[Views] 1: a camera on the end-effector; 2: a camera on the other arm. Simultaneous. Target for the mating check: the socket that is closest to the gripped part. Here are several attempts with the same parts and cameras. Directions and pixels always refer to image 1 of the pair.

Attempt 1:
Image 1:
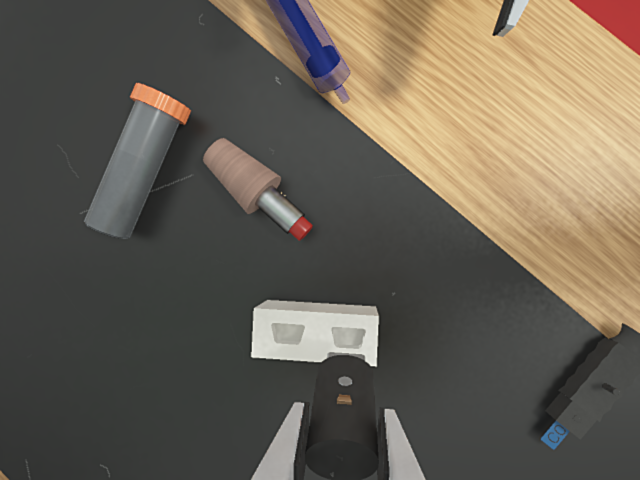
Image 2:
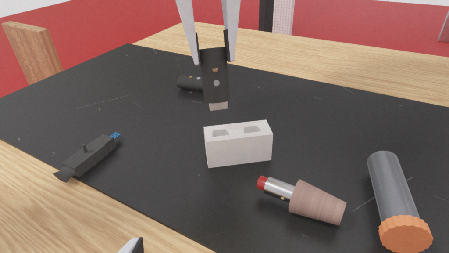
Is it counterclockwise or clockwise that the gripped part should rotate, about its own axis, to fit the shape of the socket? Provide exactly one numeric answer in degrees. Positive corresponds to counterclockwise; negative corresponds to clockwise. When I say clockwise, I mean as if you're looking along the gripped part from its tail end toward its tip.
0
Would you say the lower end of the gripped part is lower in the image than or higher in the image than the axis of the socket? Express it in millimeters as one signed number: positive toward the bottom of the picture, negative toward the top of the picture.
4.9
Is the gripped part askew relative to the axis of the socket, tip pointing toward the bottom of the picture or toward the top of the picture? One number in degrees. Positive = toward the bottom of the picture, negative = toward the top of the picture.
-18
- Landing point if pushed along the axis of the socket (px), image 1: (347, 349)
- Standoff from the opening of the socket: 21.0 mm

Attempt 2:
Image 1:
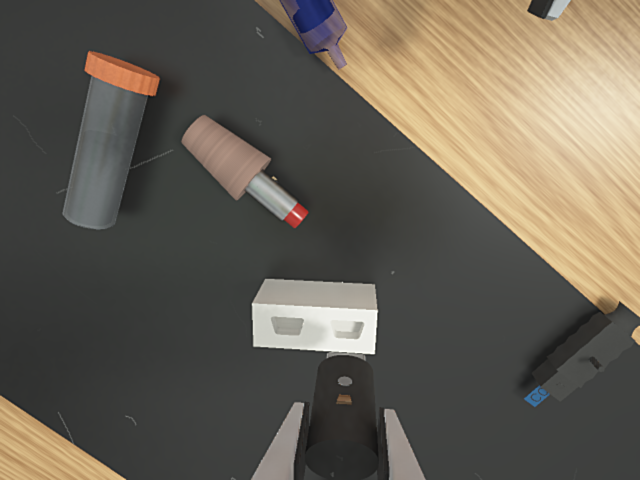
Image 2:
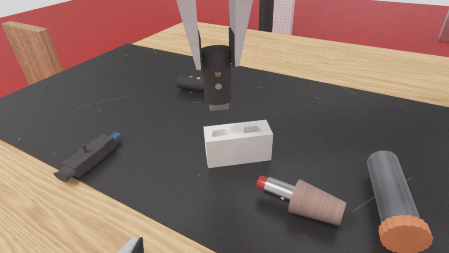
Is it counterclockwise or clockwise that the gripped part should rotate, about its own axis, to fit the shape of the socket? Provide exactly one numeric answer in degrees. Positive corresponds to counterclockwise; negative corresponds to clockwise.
0
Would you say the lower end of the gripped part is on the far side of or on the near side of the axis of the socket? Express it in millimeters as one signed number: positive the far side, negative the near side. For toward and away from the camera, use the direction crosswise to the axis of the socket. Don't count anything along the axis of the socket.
0.0
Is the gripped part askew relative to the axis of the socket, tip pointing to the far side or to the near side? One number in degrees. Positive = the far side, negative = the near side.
0
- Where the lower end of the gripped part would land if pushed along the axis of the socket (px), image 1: (347, 329)
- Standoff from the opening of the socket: 25.4 mm
